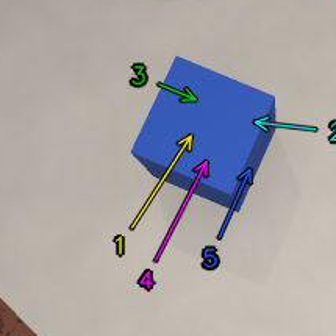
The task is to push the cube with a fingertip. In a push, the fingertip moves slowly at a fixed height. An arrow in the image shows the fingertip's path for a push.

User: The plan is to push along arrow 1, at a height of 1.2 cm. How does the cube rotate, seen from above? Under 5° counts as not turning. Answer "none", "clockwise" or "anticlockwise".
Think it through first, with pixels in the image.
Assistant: The push goes from [131, 228] to [190, 136].
In the image, it goes mostly up.
The center of mass is at [209, 139]. Projected to the push's height, it's at [212, 147].
The push's line passes left of the center of mass.
Pushing up, left of the center of mass, turns it clockwise.
Answer: clockwise
